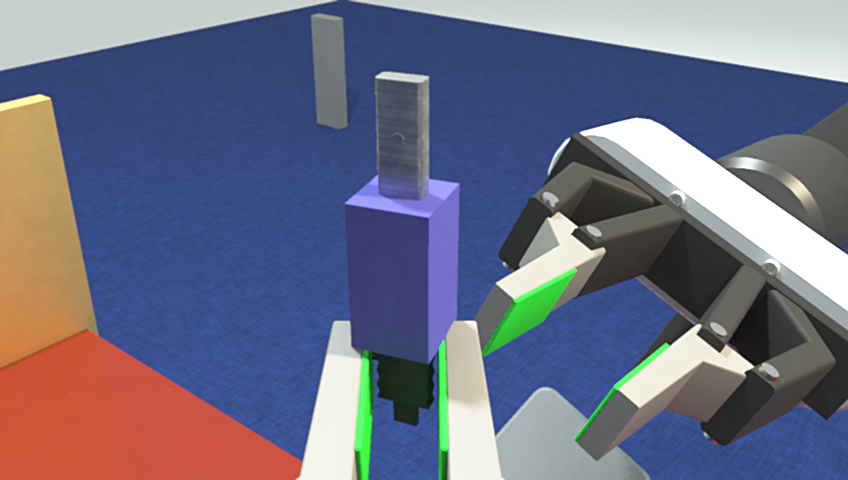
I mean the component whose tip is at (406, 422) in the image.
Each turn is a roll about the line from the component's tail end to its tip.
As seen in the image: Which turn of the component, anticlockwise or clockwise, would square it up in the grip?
Anticlockwise
